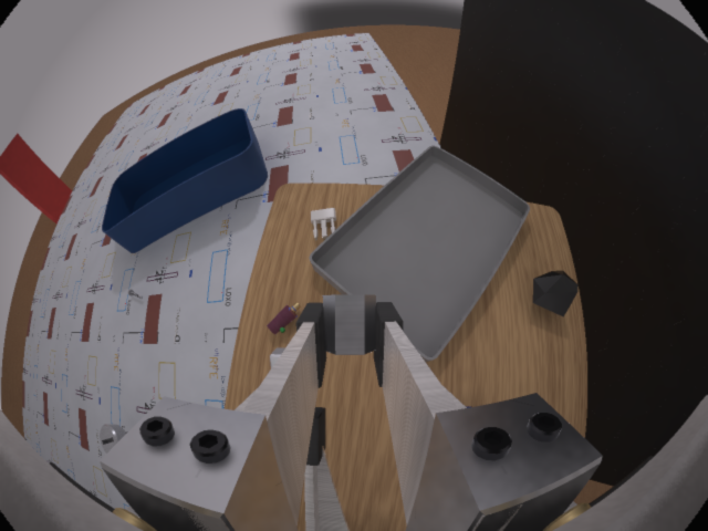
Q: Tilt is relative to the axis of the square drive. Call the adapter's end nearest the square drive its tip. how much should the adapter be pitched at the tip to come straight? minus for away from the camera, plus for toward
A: -10°
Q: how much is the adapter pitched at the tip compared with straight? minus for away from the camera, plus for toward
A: +10°
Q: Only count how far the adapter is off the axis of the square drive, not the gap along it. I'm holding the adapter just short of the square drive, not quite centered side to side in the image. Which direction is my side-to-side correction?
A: Leftward.
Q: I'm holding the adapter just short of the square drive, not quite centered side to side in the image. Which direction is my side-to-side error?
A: Rightward.
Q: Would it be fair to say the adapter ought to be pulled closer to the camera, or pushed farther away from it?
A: pushed
